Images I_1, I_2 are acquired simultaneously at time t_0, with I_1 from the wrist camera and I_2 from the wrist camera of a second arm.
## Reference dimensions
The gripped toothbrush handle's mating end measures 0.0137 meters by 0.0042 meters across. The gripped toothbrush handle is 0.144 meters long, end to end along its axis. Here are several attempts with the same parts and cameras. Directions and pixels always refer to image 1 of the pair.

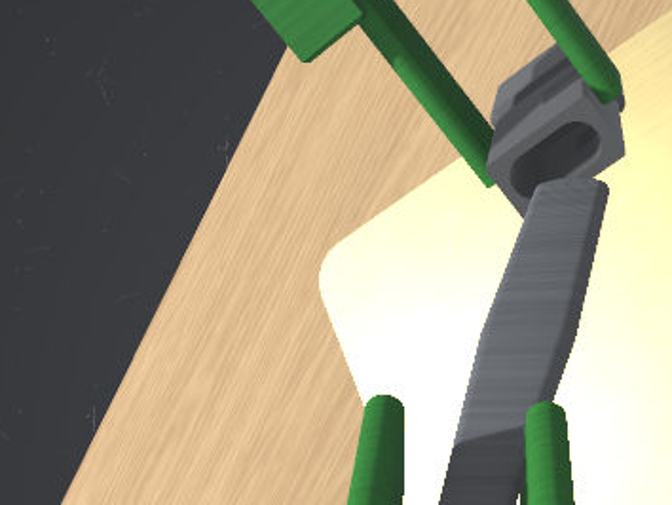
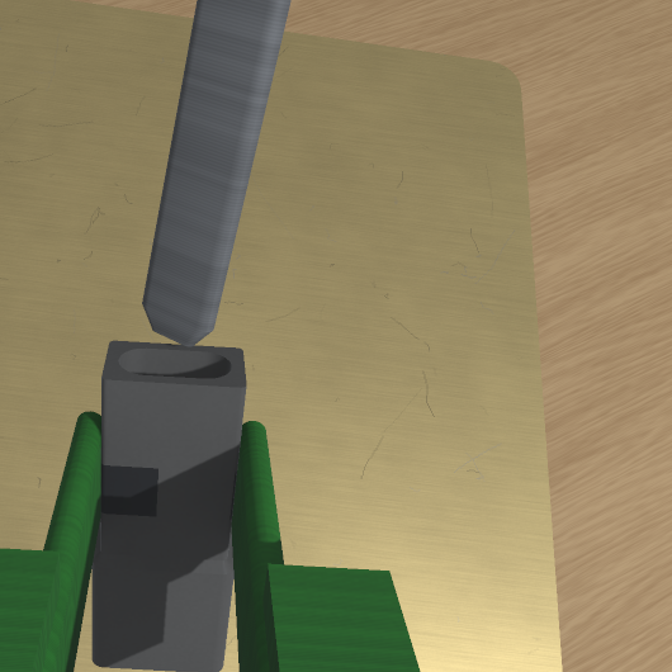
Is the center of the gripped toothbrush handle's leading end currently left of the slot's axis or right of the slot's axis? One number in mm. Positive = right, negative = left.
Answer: 3.6
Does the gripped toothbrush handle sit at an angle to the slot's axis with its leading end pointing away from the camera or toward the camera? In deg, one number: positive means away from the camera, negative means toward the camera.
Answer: -4.1
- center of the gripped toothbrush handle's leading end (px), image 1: [574, 184]
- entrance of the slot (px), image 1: [555, 161]
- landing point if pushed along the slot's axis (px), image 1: [574, 180]

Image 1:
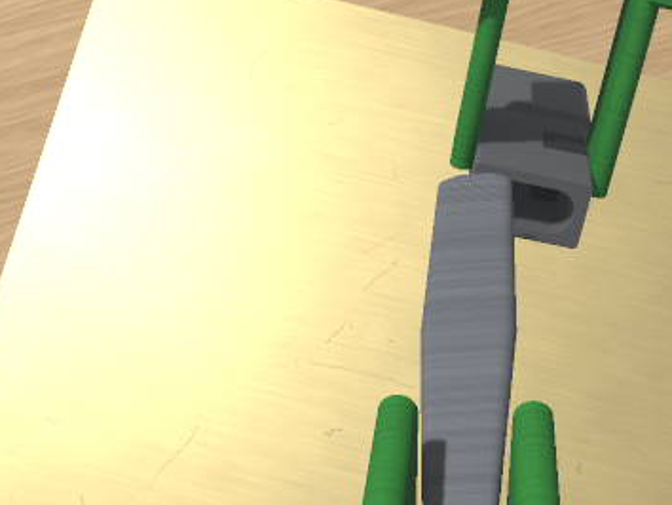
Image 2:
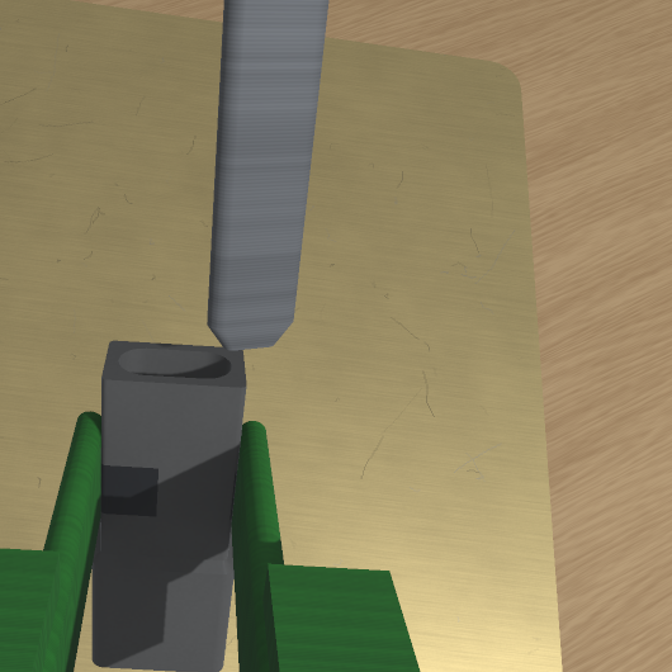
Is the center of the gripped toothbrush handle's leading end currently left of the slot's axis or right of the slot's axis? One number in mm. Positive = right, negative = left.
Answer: -10.0
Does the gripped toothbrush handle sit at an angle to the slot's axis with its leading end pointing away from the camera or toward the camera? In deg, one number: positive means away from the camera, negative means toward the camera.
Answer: -0.2
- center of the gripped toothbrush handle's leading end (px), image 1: [475, 180]
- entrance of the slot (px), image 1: [527, 206]
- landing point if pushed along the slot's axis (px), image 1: [476, 166]

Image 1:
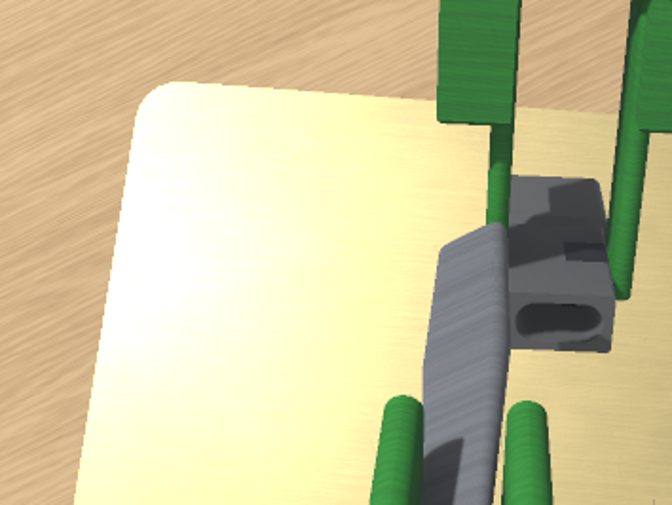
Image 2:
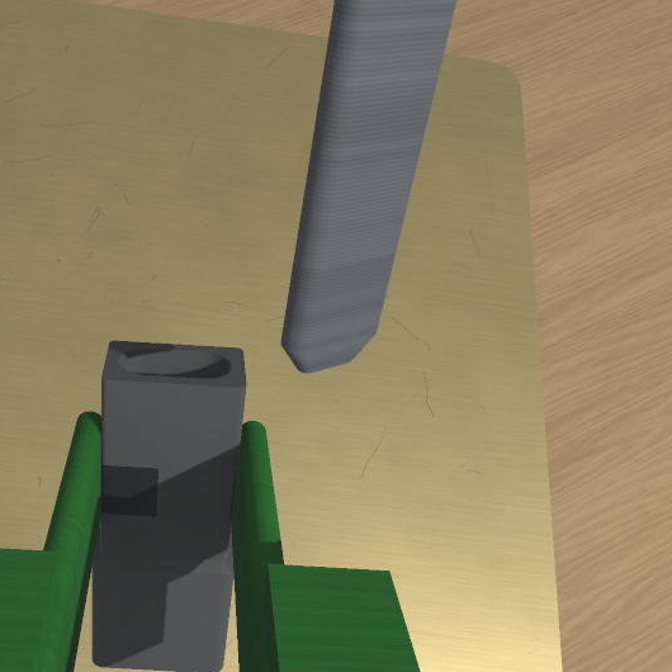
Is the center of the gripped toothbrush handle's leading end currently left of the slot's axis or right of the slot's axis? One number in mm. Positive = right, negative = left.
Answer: -16.5
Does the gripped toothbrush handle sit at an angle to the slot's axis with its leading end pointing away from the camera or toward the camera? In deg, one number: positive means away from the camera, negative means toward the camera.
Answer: 7.2
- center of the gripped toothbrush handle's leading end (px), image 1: [473, 237]
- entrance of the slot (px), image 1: [559, 322]
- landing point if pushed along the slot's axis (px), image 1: [474, 206]
